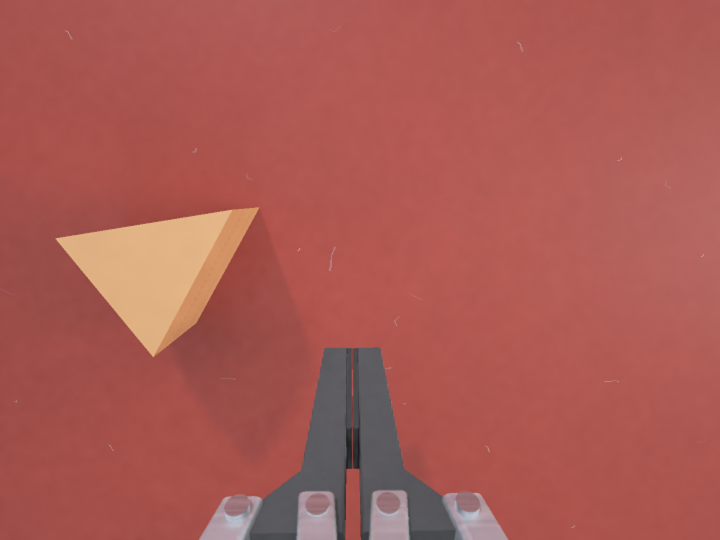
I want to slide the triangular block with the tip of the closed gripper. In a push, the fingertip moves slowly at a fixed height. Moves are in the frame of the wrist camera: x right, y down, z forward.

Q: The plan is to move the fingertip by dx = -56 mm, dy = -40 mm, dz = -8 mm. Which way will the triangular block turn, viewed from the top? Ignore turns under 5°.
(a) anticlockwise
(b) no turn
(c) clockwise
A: a
